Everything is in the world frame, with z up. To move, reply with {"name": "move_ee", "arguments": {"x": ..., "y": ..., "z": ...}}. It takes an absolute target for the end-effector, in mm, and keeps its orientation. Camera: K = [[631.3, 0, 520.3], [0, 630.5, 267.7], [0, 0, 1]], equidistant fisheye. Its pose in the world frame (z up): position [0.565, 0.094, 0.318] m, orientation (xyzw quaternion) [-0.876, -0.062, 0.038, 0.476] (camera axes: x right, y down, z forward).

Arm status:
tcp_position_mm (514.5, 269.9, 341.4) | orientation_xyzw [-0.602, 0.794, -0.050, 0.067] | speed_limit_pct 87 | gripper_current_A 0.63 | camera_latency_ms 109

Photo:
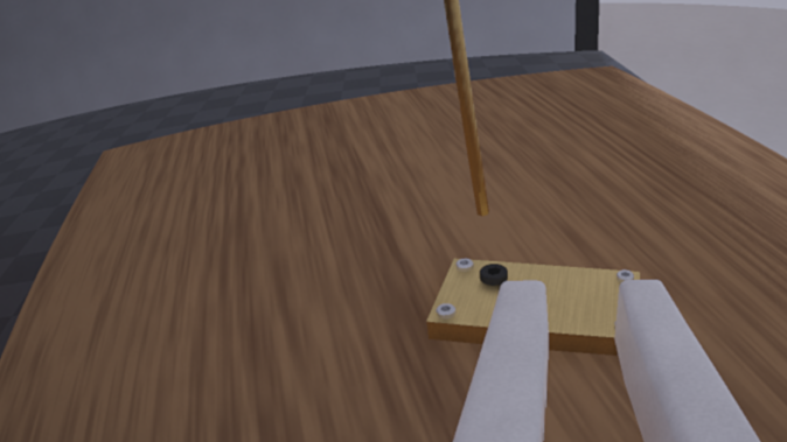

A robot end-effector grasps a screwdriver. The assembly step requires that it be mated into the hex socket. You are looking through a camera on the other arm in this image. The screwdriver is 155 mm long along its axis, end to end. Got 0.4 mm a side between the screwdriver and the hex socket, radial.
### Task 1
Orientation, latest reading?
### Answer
[-0.602, 0.794, -0.050, 0.067]
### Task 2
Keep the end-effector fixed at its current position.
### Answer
{"name": "move_ee", "arguments": {"x": 514.5, "y": 269.9, "z": 341.4}}
